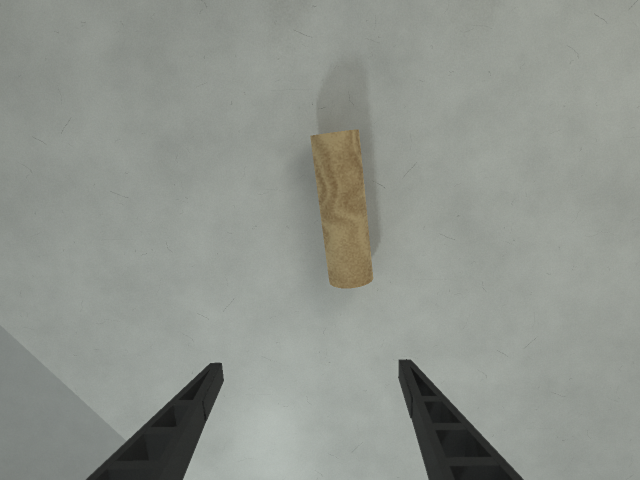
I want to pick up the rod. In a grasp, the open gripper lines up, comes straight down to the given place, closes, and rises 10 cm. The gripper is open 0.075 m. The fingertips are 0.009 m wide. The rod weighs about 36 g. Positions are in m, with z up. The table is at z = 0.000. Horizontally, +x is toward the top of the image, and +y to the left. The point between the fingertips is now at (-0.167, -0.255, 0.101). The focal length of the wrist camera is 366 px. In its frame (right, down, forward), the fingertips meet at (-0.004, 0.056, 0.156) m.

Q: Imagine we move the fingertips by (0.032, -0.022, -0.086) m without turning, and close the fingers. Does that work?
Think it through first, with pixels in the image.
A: Open fingertips: (291, 245) and (411, 242)
Their height above the table: 0.015 m
Way in: clear.
The fingers overlap it by 0.014 m from their tips.
Width at the pads: 0.029 m
Once gripped, the pads press on it about 10° from head-on.
Weight: about 36 g
Center of mass: (343, 209), 0.022 m horizontally from the middle of where it's gripped
The pads can hold that.
Answer: Yes

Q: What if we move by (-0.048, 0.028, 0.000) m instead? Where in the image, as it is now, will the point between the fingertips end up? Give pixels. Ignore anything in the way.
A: (250, 460)

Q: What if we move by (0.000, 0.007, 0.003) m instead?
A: (292, 375)

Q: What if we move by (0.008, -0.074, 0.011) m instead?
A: (499, 372)

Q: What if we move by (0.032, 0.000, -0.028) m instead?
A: (312, 276)

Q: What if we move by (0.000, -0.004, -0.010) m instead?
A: (321, 357)

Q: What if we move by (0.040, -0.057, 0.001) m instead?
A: (452, 285)

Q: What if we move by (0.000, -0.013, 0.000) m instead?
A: (341, 370)

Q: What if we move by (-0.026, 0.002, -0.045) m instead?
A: (310, 361)
